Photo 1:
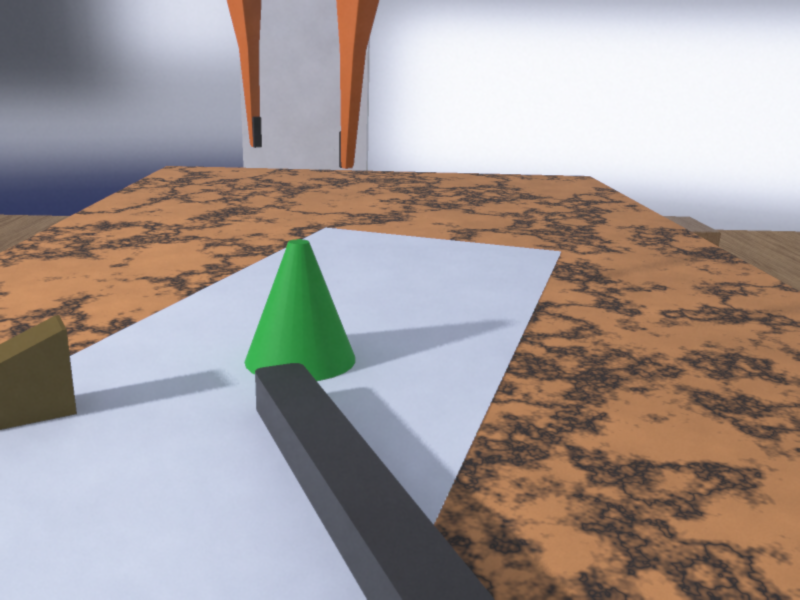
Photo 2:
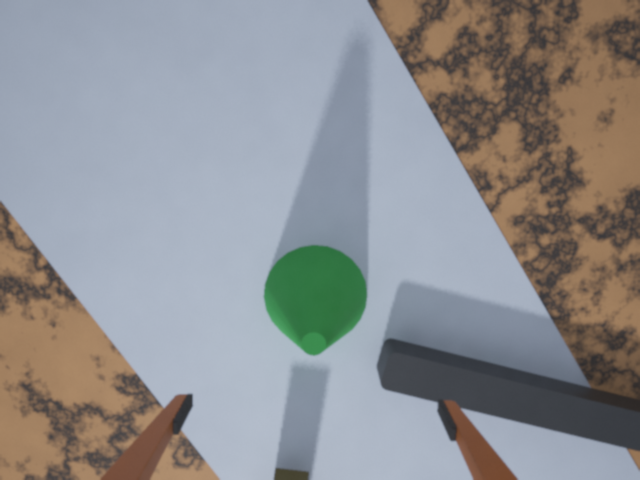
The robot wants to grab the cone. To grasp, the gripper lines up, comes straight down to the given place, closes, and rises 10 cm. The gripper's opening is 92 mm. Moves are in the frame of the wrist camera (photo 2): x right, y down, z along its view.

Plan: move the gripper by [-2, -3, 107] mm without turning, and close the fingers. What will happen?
It slips out of the fingers as they lift.
